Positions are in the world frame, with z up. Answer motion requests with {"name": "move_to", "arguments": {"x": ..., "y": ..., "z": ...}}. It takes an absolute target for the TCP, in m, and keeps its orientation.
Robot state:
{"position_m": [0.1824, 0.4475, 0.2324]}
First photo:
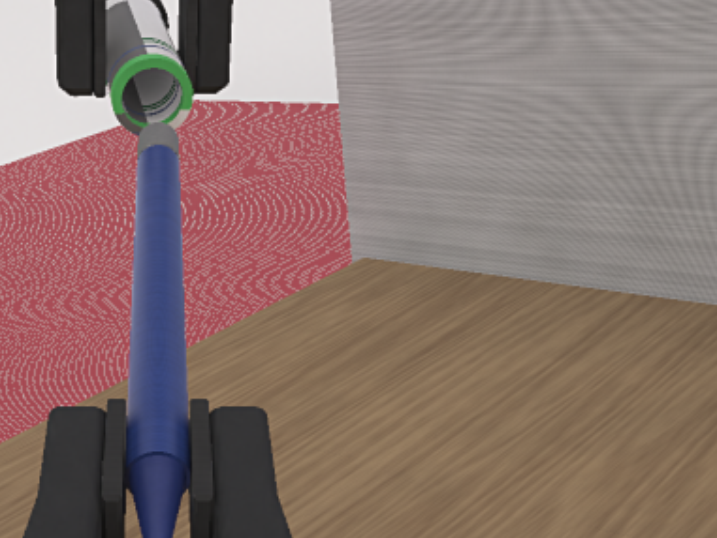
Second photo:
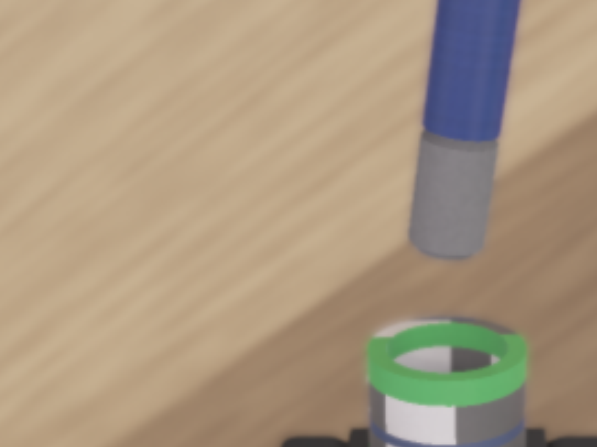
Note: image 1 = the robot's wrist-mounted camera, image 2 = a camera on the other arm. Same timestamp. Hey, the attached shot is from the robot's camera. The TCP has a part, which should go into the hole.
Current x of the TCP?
0.1824
